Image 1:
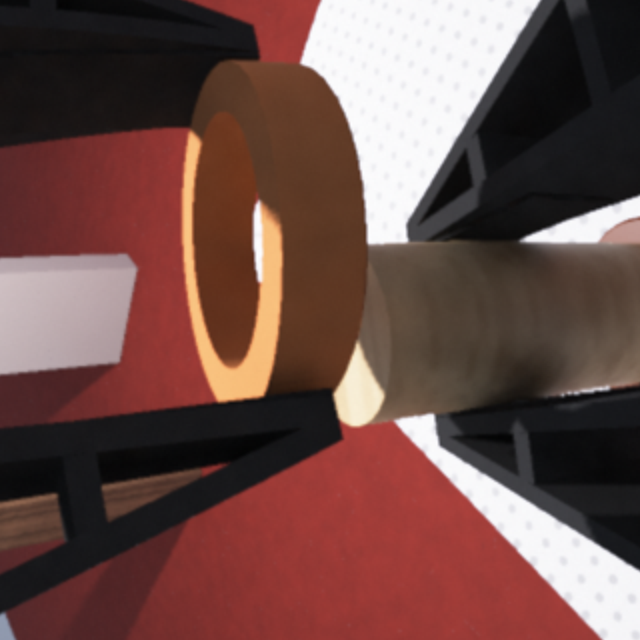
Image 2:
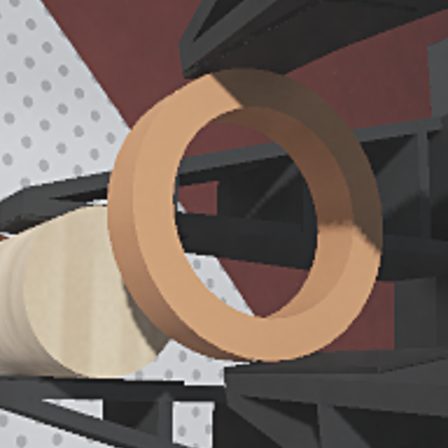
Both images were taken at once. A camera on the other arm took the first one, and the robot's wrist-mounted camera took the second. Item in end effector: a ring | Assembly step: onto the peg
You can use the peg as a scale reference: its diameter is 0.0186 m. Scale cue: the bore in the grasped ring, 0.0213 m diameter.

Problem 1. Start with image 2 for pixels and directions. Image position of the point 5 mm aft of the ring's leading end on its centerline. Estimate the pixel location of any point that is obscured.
(262, 213)

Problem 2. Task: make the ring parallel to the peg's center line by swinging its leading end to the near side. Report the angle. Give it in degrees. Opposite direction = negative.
2

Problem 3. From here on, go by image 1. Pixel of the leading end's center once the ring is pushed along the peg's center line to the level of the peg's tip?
(383, 234)

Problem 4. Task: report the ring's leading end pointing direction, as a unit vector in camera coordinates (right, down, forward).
[0.90, -0.12, 0.41]

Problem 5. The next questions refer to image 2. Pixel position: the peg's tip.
(105, 291)

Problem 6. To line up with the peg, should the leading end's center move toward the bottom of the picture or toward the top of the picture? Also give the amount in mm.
4 mm down

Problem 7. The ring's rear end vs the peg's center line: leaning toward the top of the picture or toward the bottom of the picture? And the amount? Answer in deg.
1° up

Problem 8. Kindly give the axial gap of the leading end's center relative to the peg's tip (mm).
9

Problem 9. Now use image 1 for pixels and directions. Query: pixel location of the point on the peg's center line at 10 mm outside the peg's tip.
(251, 344)

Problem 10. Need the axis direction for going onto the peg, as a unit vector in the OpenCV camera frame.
[0.89, -0.12, 0.45]

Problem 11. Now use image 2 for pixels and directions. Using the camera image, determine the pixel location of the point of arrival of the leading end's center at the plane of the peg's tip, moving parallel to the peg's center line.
(193, 232)

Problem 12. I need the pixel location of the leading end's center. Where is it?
(236, 220)

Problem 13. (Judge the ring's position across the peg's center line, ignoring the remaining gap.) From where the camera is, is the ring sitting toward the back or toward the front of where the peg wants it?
back

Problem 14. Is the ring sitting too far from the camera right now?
Yes

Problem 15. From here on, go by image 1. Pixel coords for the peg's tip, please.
(345, 335)

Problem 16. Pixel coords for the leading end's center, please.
(292, 237)

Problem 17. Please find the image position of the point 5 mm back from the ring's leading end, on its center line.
(236, 239)

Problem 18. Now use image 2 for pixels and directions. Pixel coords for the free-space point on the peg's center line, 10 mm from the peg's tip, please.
(149, 283)
